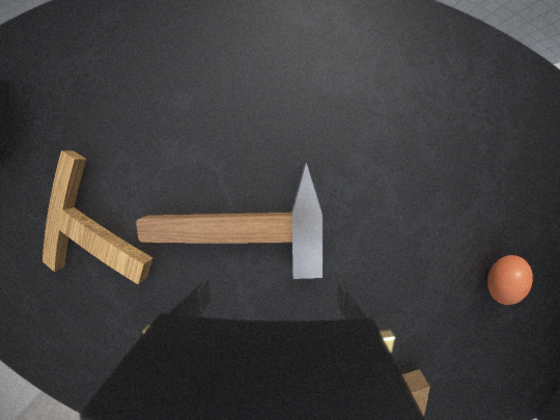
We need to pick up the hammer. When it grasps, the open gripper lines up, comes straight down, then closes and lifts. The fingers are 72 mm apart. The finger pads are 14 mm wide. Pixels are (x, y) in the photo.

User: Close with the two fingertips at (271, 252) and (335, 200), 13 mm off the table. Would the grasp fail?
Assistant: No
